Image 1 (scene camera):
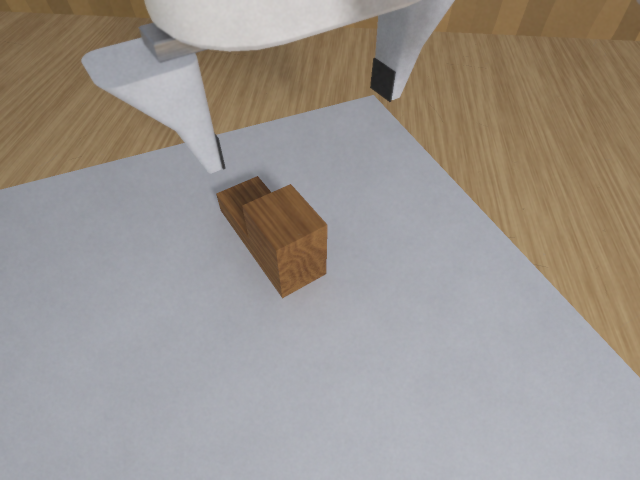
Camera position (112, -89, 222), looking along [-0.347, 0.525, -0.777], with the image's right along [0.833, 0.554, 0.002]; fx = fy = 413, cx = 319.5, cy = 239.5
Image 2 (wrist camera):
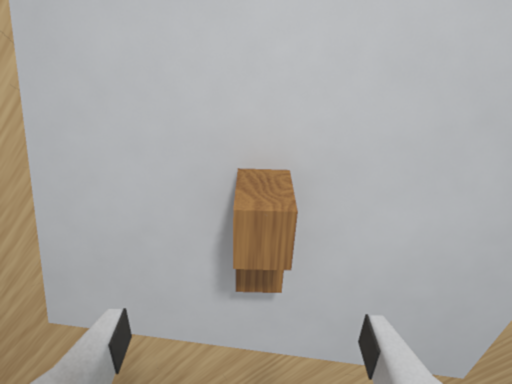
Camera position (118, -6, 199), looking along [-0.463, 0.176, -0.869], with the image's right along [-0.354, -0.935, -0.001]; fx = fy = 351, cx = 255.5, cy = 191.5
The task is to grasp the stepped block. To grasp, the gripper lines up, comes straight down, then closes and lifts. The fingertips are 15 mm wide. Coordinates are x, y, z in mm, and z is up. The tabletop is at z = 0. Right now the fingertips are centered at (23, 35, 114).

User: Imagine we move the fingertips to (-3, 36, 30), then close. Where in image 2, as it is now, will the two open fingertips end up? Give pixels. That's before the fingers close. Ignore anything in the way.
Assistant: (193, 235) and (331, 238)

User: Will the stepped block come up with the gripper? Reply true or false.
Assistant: true

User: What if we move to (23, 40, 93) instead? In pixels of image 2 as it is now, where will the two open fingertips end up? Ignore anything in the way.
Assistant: (133, 284) and (335, 289)

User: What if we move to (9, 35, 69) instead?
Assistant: (173, 264) and (343, 269)

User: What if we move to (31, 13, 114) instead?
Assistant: (171, 291) and (417, 297)
